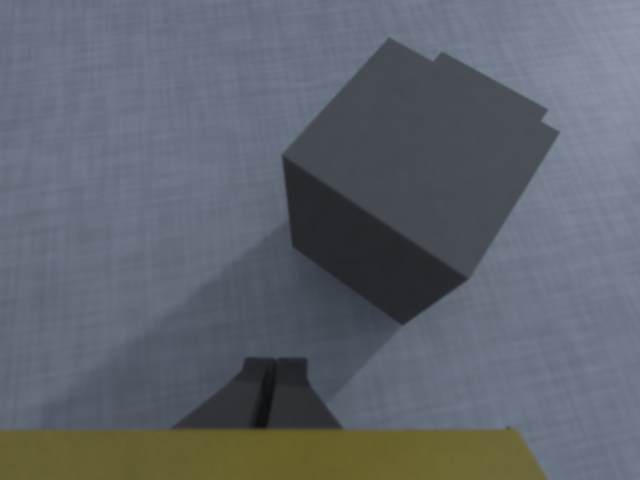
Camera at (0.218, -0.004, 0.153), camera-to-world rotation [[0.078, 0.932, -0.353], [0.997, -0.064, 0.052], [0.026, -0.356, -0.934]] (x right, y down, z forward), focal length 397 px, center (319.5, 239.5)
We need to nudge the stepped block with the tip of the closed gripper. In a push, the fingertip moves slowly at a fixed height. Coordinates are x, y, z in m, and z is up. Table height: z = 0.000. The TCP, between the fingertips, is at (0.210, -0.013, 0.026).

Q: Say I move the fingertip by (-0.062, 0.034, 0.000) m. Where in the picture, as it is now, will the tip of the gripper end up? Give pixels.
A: (362, 181)

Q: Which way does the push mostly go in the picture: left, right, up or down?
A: up

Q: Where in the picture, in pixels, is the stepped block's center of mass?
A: (412, 184)

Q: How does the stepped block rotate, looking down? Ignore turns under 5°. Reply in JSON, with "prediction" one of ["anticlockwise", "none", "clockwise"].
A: {"prediction": "clockwise"}
